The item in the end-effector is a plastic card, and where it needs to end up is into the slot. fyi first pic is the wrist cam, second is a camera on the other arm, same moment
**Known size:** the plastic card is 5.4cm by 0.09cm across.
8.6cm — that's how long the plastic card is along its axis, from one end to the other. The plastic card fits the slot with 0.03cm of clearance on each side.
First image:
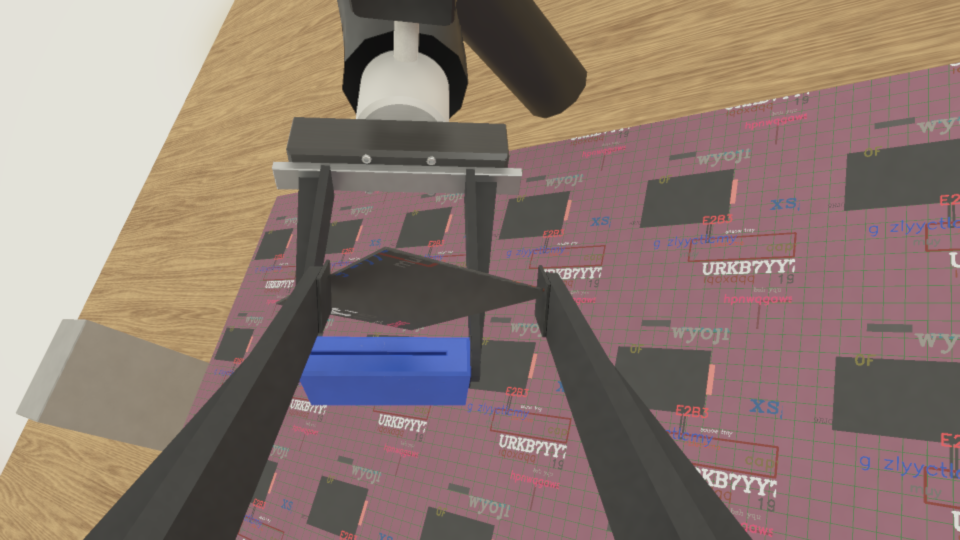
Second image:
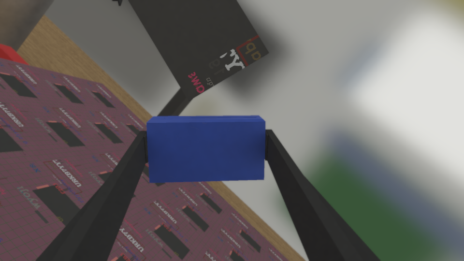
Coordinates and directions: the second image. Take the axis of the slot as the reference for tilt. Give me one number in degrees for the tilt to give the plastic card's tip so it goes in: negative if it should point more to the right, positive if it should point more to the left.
+31°
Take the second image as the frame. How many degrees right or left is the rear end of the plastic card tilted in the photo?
31° left.
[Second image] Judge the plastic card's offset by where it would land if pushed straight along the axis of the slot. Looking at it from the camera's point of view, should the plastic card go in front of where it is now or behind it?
behind
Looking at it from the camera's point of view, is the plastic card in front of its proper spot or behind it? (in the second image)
front
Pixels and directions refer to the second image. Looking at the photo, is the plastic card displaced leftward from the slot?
No
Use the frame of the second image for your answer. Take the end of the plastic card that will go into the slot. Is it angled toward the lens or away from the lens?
Toward the lens
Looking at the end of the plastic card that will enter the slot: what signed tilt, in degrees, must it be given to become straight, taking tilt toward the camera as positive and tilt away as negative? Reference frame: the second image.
-16°
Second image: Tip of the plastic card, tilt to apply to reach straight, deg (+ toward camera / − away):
-16°
